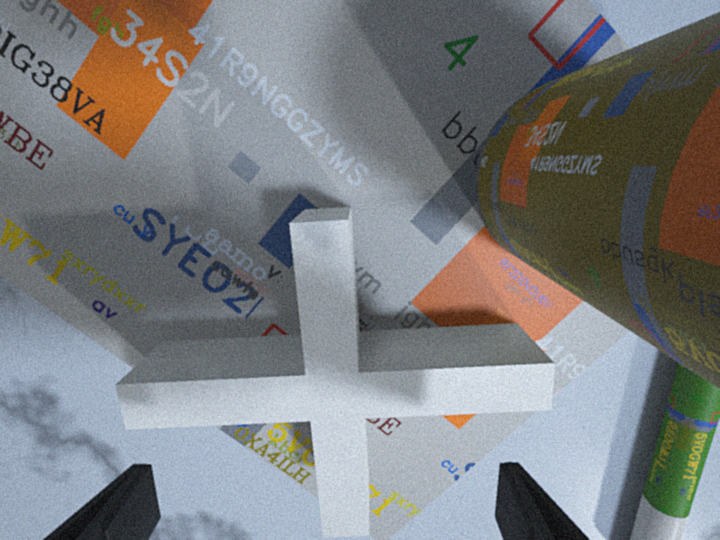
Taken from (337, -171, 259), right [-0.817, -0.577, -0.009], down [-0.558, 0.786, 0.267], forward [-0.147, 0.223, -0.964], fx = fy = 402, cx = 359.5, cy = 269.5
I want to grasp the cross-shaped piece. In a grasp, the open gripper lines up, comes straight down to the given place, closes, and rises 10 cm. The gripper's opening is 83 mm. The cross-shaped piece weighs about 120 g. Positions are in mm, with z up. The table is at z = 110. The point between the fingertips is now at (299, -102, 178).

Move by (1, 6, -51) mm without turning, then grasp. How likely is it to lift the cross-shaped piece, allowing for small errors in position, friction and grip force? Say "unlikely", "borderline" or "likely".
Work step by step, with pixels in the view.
Open fingertips: (216, 391) and (441, 389)
Their height above the table: 18 mm
Way in: a finger hits the cross-shaped piece at (453, 392).
Answer: unlikely

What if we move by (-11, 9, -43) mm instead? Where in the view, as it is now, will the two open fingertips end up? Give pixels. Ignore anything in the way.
(232, 427) and (466, 426)
